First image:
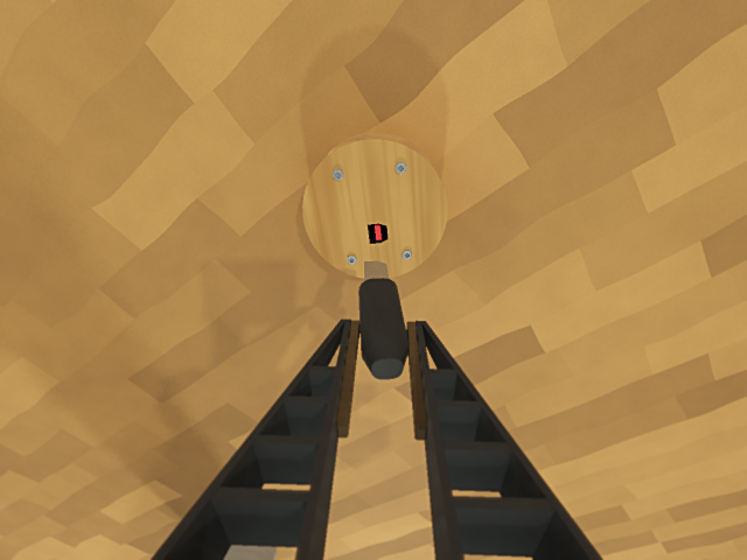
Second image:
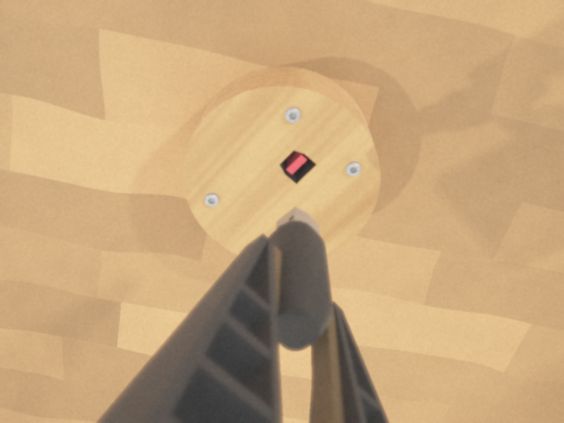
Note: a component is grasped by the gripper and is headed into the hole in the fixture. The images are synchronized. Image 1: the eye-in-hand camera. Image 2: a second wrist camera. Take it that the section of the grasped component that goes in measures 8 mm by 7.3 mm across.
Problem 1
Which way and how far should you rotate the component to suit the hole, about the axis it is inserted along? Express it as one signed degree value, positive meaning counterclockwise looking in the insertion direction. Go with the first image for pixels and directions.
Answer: +7°
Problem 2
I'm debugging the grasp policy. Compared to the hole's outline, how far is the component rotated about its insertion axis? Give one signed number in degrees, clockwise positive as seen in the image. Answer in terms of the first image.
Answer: 7°
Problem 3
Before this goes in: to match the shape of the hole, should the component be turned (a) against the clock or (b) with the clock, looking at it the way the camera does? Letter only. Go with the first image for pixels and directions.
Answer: a
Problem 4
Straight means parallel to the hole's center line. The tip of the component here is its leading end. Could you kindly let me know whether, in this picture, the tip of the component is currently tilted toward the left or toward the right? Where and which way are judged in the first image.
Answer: The tip is tilted toward the left.
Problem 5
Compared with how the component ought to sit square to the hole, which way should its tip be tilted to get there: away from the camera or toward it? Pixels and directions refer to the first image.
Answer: Away from the camera
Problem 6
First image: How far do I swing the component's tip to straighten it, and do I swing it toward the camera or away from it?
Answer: 5°, away from the camera
